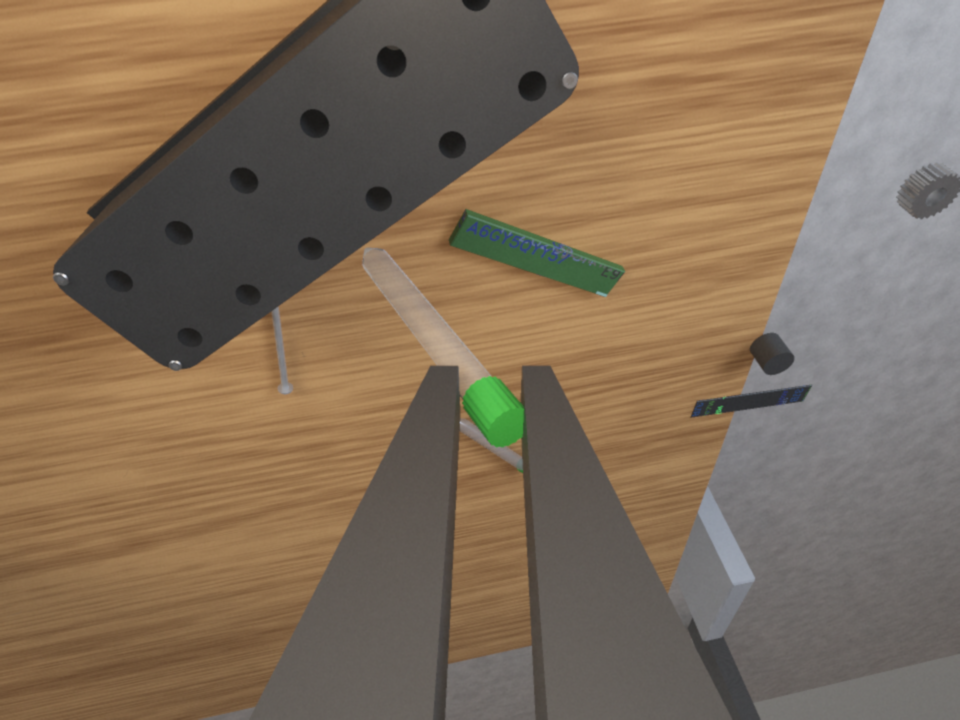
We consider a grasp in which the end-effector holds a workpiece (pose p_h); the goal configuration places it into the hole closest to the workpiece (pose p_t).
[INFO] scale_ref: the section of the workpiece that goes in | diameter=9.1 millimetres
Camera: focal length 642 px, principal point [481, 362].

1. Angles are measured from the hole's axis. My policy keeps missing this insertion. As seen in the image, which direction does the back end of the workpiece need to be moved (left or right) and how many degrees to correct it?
Left, 22 degrees

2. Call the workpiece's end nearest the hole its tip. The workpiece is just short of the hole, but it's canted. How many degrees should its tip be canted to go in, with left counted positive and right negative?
-22°

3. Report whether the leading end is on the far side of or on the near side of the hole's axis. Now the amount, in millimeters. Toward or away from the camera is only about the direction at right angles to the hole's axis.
4 mm to the far side
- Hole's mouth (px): [378, 199]
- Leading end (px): [367, 250]
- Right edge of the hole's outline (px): [392, 200]
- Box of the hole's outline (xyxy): [365, 186, 392, 211]
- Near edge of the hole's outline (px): [380, 186]
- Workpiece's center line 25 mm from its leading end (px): [395, 285]
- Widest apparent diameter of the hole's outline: 27 px
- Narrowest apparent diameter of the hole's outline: 25 px
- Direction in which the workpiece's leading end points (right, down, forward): [-0.46, -0.54, 0.70]
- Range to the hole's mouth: 24.6 cm
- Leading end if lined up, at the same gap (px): [375, 239]
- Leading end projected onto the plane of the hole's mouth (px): [372, 209]
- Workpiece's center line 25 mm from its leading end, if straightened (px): [363, 289]
